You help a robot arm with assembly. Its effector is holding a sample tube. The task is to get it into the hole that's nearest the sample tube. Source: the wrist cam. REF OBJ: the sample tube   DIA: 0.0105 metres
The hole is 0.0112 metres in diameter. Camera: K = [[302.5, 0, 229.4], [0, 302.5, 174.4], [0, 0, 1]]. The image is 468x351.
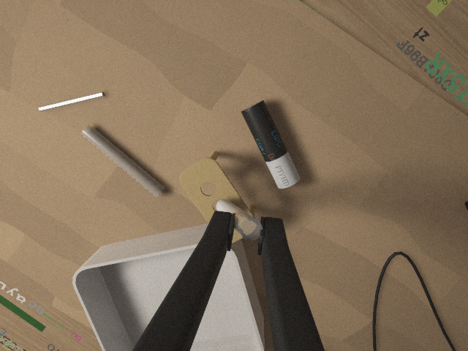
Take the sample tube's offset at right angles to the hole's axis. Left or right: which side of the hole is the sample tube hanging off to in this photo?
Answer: right
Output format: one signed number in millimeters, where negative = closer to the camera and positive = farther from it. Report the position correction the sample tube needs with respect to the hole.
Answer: 1
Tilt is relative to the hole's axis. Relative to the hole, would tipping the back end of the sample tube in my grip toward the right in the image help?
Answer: No
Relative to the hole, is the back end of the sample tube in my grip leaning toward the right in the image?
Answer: Yes
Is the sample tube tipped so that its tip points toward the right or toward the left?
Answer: Its tip points toward the left.
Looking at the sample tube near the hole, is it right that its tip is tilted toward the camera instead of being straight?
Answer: No
